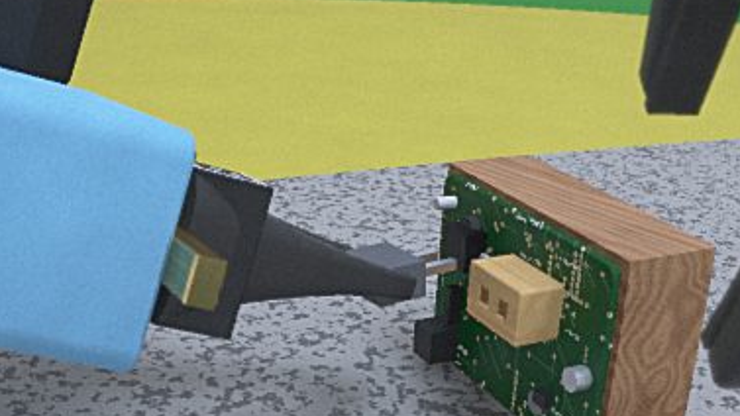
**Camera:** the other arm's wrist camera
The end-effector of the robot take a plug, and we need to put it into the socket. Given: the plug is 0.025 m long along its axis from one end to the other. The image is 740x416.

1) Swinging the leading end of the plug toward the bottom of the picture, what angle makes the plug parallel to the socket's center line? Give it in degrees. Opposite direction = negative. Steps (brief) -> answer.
Leading end at (444, 259)
10 mm back along its center line: (410, 267)
If it were straight, that would be at (409, 264)
The difference has a component of 3.0 px toward the bottom of the picture
At about 4.09 px/mm, that's 3.0 / 4.09 = 0.7 mm
Its tail end leans asin(0.7 / 10) = 4° that way, so its leading end points toward the top of the picture
So: +4
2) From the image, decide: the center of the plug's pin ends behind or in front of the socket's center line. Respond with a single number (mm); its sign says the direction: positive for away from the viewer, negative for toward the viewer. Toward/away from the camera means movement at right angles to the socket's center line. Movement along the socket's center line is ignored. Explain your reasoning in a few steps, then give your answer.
Leading end at (444, 259), socket at (492, 302)
Gap along the axis ≈ 0.6 mm
Pushed straight in, it lands at (446, 258)
Its miss has a component of 38.5 px away from the viewer
Scale that way ≈ 2.12 px/mm
Offset = 38.5 / 2.12 = 18.2 mm
So: +18.2
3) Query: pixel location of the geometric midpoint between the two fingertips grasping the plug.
(387, 275)
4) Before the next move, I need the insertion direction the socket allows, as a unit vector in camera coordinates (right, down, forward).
[0.92, -0.13, 0.37]
